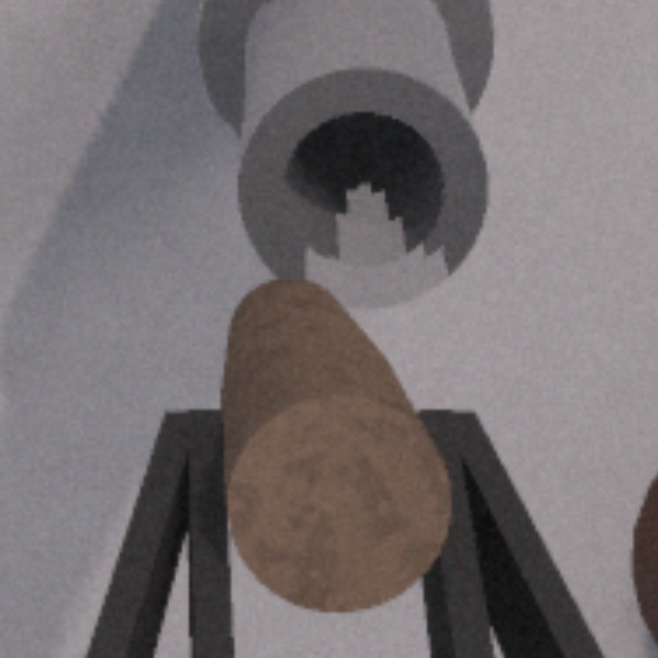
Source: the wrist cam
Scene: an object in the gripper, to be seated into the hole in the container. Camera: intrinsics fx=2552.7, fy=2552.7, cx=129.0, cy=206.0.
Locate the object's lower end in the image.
x=289, y=337
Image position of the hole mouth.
x=363, y=190
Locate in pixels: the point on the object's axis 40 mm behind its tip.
x=331, y=478
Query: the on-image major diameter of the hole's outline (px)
161 px
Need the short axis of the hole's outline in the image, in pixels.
154 px
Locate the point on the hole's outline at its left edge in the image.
x=282, y=195
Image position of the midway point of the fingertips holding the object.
x=317, y=448
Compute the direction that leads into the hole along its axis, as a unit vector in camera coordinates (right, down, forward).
[0.06, -0.26, 0.96]
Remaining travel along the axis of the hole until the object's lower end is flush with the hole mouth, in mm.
Unclear when looking along the axis: about 0 to 12 mm. A side view would help.
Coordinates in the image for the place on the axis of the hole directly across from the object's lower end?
x=366, y=216
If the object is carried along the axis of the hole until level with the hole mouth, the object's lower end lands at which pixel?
x=289, y=306
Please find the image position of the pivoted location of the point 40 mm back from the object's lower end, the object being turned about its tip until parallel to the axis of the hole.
x=291, y=546
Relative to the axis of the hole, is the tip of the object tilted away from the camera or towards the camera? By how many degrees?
Away, 5.7°
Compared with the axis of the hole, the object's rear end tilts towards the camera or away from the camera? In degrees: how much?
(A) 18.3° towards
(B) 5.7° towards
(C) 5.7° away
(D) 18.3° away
B
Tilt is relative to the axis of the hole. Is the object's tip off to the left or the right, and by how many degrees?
The left, 3.7°
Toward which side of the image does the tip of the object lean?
Left
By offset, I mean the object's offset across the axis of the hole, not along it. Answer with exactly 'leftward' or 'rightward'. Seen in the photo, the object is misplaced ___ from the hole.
leftward
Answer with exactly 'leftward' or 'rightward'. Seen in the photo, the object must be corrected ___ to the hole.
rightward
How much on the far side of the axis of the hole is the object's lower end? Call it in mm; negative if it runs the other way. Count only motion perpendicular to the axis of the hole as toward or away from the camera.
8.8
